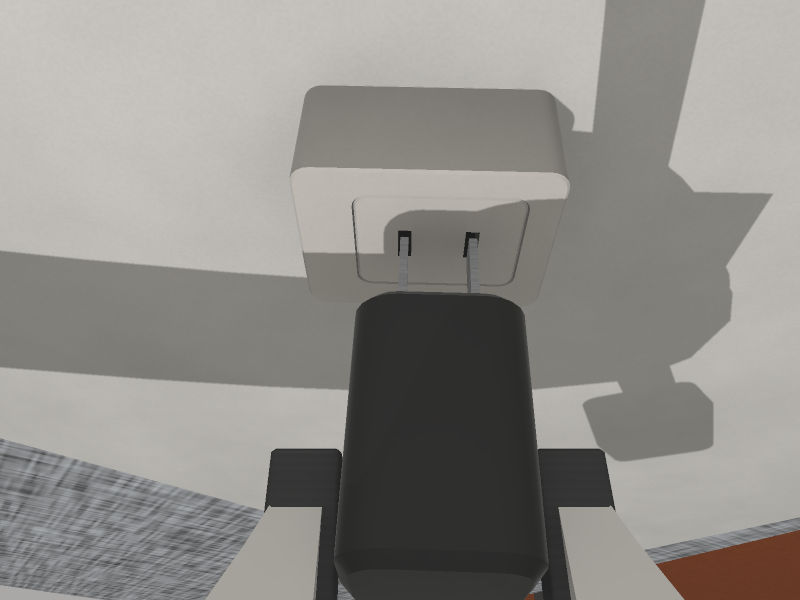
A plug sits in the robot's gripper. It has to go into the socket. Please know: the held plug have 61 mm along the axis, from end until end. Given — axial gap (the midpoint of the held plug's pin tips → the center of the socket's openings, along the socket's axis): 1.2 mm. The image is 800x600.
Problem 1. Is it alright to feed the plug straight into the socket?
Yes. It's lined up and straight, so slide it straight in.
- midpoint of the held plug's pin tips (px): [437, 247]
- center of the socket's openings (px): [437, 244]
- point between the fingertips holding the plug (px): [436, 457]
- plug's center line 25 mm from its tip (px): [438, 361]
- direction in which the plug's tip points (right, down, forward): [0.03, -0.81, 0.59]
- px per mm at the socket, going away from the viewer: 3.4
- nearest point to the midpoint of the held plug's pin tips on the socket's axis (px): [437, 249]
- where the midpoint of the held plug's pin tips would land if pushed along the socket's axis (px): [437, 242]
